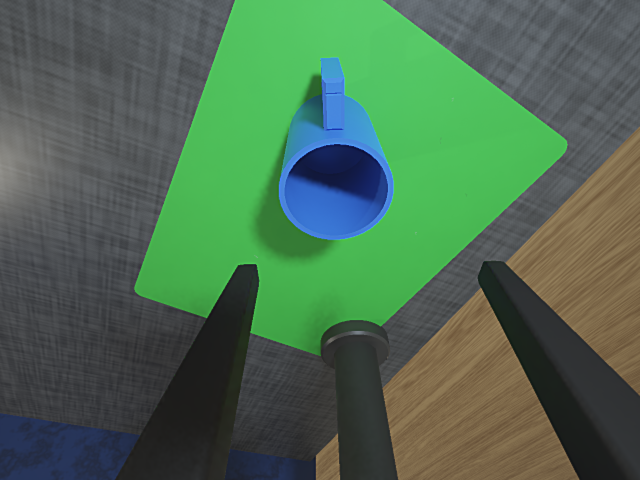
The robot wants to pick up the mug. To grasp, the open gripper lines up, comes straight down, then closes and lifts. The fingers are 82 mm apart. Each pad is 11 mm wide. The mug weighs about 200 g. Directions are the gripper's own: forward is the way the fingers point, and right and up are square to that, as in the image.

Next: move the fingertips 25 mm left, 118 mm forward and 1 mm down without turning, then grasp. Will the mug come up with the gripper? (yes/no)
no

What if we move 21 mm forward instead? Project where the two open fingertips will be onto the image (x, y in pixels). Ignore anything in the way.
(265, 238) and (460, 235)

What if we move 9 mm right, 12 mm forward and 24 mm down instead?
(288, 293) and (474, 290)
